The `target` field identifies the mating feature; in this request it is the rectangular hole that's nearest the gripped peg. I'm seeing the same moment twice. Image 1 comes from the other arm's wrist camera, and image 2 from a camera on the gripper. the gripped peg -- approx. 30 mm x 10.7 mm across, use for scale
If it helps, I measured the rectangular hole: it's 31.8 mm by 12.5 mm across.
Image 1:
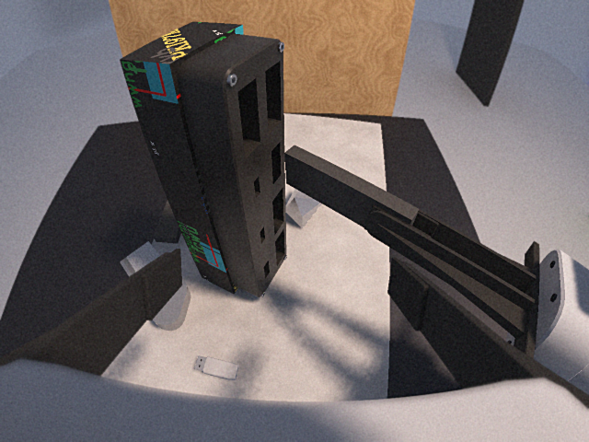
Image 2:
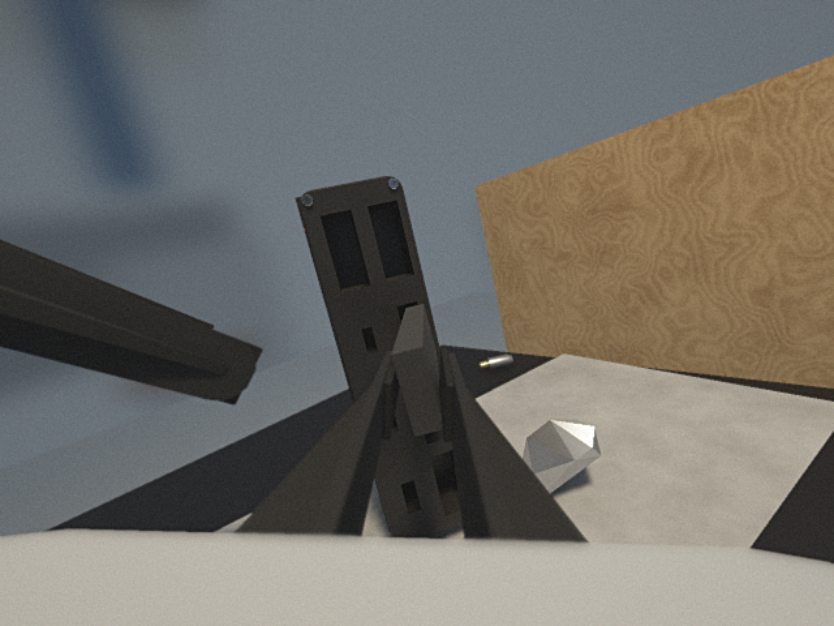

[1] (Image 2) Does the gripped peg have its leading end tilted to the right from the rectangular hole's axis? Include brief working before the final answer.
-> Leading end at [421, 330]
50 mm back along its center line: [420, 354]
If it were straight, that would be at [443, 349]
The difference has a component of 22.2 px to the left
At about 2.13 px/mm, that's 22.2 / 2.13 = 10.4 mm
Its rear end leans asin(10.4 / 50) = 12° that way, so its leading end points to the right
Final answer: Yes
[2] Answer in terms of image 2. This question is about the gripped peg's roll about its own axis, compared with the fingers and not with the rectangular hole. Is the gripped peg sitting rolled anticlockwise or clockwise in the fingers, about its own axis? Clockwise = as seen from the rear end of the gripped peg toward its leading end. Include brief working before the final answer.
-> Across its leading end, its midline runs from [412, 332] to [430, 327]
Square in the fingers, that would run from [412, 329] to [430, 330]
So it's rolled about 17° anticlockwise
Final answer: Anticlockwise
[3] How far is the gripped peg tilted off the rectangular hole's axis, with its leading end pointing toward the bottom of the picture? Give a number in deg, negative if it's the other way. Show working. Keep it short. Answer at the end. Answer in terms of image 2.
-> Leading end at [421, 330]
50 mm back along its center line: [420, 354]
If it were straight, that would be at [443, 349]
The difference has a component of 3.9 px toward the bottom of the picture
At about 2.13 px/mm, that's 3.9 / 2.13 = 1.8 mm
Its rear end leans asin(1.8 / 50) = 2° that way, so its leading end points toward the top of the picture
Final answer: -2
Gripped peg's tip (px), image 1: [290, 164]
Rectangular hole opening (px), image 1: [276, 163]
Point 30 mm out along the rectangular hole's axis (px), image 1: [314, 176]
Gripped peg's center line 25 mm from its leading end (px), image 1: [318, 179]
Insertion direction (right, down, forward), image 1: [-0.90, -0.35, 0.27]
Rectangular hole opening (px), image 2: [412, 328]
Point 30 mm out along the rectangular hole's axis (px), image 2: [422, 338]
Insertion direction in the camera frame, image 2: [-0.22, -0.13, 0.97]
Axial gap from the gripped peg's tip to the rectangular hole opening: 9.3 mm
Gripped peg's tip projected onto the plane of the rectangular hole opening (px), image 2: [418, 327]
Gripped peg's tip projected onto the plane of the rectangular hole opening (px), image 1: [278, 161]
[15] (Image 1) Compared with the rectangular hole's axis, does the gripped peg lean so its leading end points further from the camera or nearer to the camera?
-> Further
